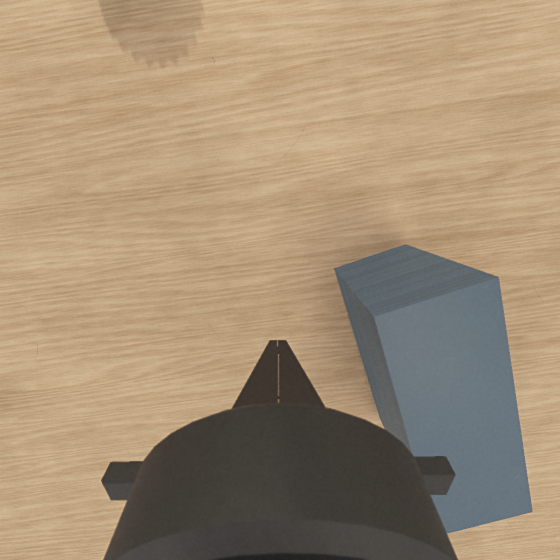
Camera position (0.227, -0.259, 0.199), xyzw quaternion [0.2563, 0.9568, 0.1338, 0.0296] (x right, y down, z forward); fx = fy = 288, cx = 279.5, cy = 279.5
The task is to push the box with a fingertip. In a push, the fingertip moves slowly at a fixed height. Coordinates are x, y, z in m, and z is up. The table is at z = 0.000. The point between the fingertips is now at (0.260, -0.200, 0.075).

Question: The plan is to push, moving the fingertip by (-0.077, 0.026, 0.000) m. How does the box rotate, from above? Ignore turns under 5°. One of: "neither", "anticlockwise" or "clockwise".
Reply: clockwise

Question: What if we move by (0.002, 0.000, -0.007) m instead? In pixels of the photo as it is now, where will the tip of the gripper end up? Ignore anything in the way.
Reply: (274, 340)
